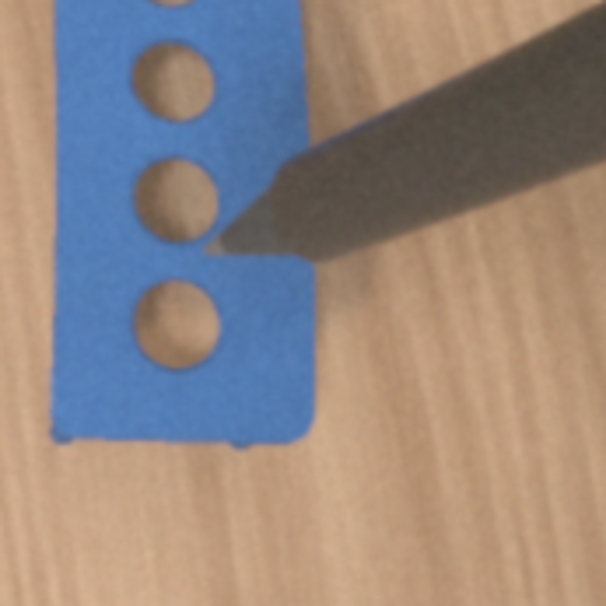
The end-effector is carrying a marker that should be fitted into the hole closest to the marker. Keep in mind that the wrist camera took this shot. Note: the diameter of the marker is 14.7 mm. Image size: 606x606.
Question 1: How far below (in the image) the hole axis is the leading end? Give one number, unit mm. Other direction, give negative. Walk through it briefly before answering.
Leading end at (207, 250), hole at (179, 320)
Gap along the axis ≈ 29.0 mm
Pushed straight in, it lands at (174, 295)
Its miss has a component of 25.8 px toward the top of the picture
Scale that way ≈ 6.02 px/mm
Offset = 25.8 / 6.02 = 4.3 mm
=> -4.3
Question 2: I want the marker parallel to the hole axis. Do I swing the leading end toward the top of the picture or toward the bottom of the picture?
Down
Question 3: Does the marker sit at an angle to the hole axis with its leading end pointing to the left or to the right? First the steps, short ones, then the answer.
Leading end at (207, 250)
50 mm back along its center line: (395, 173)
If it were straight, that would be at (285, 141)
The difference has a component of 108.6 px to the right
At about 7.68 px/mm, that's 108.6 / 7.68 = 14.1 mm
Its top leans asin(14.1 / 50) = 16° that way, so its leading end points to the left
=> Left
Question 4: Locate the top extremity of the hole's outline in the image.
(173, 276)
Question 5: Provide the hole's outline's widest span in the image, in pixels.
91
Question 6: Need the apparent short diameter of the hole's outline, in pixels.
87
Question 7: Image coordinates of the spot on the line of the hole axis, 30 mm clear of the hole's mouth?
(214, 276)
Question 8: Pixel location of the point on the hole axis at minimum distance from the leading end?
(213, 278)
